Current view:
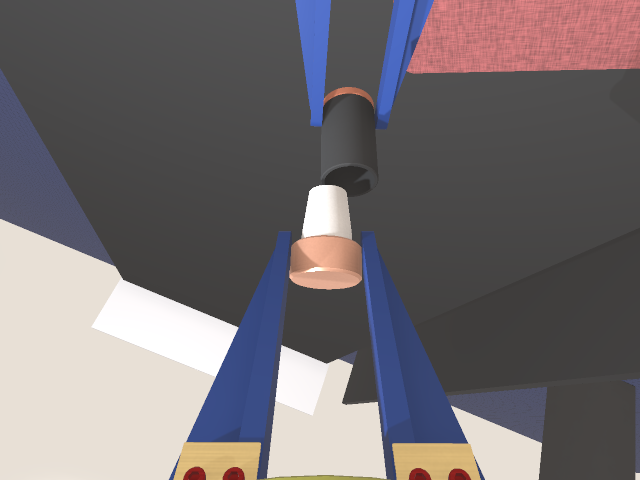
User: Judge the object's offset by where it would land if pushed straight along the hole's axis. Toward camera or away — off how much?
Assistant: 4.1 mm away from the camera.
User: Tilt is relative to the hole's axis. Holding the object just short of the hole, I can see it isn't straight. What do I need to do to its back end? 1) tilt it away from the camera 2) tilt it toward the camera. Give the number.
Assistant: 2
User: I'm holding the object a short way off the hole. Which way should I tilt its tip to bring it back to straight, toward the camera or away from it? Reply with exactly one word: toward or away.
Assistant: away
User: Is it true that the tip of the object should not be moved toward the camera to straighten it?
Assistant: Yes
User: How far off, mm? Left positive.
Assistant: 9.0 mm
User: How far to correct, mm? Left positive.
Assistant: -9.0 mm
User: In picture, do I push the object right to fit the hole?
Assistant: Yes
